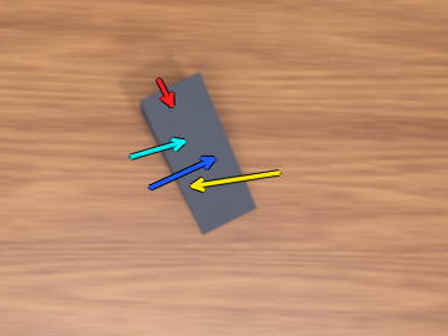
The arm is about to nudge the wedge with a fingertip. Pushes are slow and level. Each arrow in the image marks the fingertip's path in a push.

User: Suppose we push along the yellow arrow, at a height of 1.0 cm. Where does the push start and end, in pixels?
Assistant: From (278, 172) to (192, 186)

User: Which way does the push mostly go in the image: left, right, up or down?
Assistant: left

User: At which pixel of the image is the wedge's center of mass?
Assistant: (190, 139)

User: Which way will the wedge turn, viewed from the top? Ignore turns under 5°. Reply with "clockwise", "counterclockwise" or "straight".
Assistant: clockwise
